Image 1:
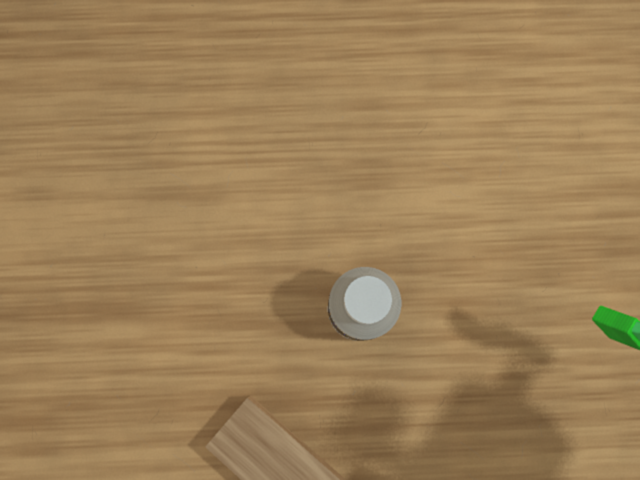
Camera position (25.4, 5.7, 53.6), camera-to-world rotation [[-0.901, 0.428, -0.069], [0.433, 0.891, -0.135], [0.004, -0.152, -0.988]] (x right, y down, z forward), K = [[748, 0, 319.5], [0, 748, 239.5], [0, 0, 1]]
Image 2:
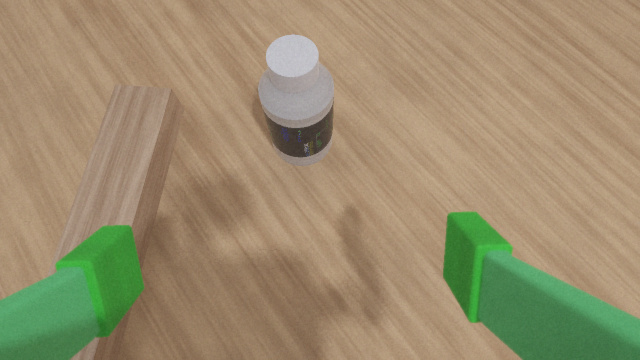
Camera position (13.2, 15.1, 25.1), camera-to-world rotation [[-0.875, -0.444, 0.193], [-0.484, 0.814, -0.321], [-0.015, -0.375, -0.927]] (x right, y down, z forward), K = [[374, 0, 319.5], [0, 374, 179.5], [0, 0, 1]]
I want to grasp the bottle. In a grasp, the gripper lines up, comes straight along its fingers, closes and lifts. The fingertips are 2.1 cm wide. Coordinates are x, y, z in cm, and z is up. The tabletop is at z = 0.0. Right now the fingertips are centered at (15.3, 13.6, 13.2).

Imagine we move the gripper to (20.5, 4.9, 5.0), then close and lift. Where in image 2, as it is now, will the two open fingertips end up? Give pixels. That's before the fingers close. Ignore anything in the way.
(224, 118) and (381, 112)

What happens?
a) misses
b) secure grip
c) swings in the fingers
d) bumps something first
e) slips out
b
